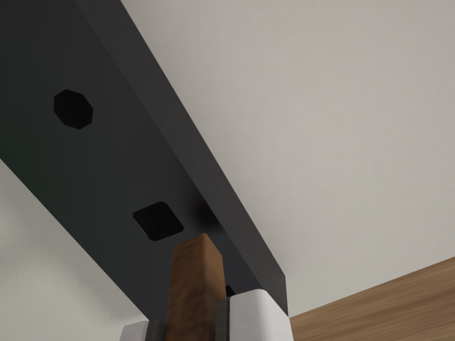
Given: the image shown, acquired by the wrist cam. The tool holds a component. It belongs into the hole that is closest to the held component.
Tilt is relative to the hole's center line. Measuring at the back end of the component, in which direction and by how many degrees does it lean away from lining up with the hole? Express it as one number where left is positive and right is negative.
-9°
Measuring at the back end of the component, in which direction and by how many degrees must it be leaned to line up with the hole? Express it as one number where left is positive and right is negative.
+9°
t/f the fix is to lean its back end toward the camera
false
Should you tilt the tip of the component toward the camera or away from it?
toward
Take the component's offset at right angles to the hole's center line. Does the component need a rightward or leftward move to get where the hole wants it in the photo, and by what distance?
Leftward, 13.4 mm
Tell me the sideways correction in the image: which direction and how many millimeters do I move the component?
Left, 13.4 mm
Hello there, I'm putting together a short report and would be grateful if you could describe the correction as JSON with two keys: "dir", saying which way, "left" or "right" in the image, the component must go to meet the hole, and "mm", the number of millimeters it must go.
{"dir": "left", "mm": 13.4}
